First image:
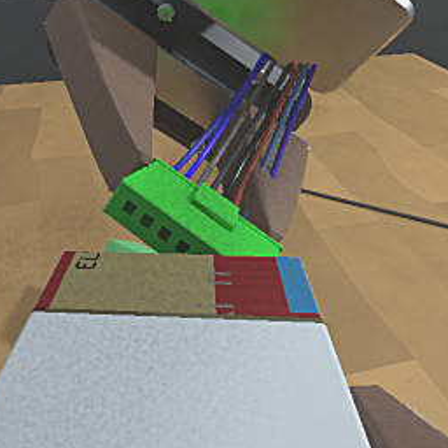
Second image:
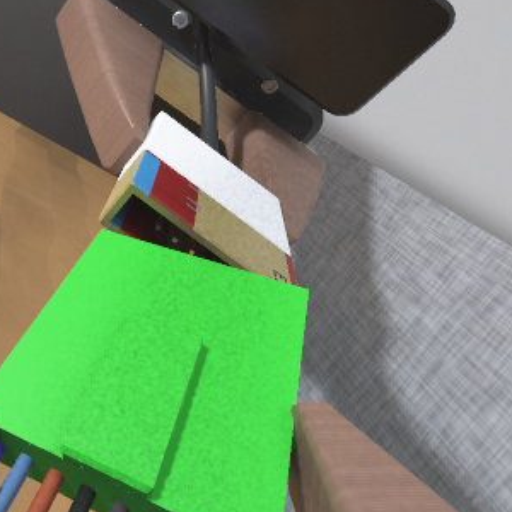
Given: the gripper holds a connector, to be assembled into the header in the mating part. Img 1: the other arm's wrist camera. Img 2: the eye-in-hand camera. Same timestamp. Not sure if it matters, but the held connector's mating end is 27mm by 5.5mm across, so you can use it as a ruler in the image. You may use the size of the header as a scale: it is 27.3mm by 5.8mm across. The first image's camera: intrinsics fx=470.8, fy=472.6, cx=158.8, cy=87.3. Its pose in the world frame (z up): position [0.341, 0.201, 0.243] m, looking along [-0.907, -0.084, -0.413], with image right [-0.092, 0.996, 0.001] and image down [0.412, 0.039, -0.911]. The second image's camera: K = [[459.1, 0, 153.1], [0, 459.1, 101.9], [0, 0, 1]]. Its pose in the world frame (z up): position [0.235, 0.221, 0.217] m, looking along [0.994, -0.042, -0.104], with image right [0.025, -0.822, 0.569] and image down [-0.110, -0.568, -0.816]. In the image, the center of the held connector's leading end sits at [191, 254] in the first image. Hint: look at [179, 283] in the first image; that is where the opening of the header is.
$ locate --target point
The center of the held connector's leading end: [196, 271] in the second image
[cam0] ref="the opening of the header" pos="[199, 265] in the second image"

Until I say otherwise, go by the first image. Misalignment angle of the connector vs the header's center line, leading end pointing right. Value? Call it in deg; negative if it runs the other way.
-6.7

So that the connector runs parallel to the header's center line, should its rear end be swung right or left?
left

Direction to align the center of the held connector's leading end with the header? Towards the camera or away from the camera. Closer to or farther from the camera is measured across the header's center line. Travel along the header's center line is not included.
away

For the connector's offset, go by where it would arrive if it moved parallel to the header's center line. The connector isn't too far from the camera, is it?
No, it isn't.

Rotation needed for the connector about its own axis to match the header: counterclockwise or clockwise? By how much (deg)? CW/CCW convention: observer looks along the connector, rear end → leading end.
33.2° clockwise

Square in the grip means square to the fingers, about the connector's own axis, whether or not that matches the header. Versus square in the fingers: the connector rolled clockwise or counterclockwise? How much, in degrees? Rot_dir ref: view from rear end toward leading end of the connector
0.6° clockwise

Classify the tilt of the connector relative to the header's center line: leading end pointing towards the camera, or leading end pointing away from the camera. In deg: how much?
13.8° towards

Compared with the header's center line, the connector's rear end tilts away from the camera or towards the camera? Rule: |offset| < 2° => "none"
away
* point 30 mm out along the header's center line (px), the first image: [187, 187]
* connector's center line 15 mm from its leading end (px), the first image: [202, 227]
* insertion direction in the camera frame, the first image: [-0.09, 0.20, -0.98]
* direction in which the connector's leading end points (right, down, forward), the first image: [-0.19, -0.05, -0.98]
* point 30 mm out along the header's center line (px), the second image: [178, 507]
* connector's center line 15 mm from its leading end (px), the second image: [154, 375]
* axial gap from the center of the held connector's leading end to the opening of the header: 4.2 mm
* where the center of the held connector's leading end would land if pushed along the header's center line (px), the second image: [198, 252]
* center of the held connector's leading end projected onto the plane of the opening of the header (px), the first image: [190, 272]

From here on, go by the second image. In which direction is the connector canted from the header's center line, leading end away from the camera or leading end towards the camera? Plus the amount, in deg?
8.7° towards

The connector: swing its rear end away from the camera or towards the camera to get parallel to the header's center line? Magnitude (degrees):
8.7° towards
